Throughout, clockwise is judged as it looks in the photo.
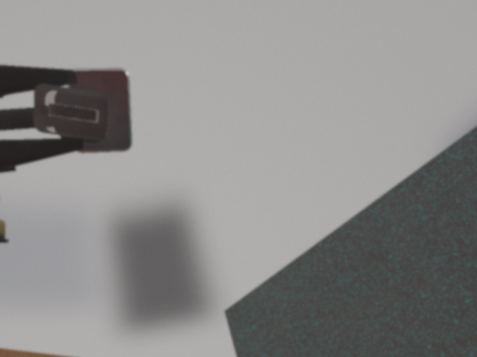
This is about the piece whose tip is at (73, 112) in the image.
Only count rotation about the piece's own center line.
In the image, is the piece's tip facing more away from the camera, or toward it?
toward
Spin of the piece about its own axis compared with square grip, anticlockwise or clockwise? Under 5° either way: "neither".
clockwise
